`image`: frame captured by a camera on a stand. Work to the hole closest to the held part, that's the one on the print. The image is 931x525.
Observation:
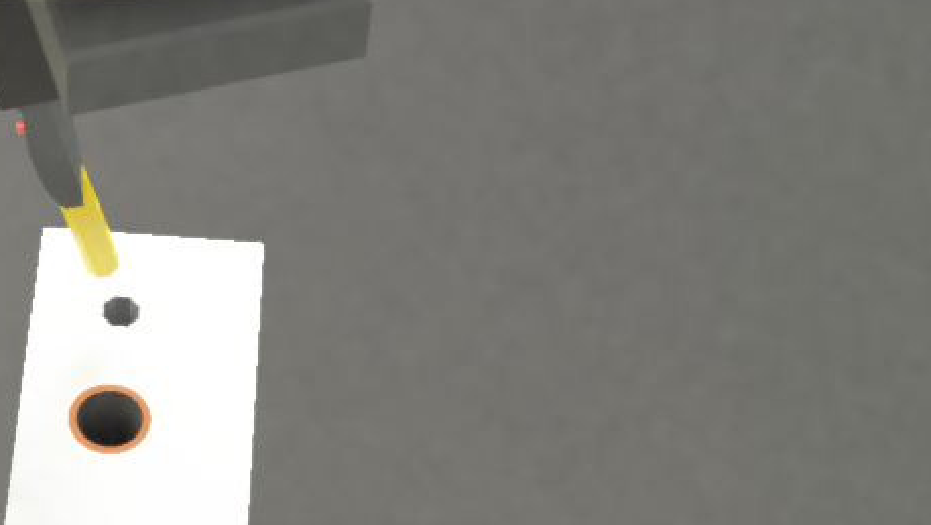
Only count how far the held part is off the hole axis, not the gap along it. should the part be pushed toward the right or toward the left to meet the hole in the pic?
toward the right
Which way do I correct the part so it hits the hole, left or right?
right
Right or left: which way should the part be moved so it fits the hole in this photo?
right
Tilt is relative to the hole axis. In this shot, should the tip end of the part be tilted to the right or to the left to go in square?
It should be tilted to the left.
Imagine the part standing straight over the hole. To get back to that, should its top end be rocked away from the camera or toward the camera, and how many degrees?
Away from the camera, 6 degrees.
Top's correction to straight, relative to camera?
6° away from the camera.
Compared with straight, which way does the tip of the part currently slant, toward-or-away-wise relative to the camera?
Away from the camera
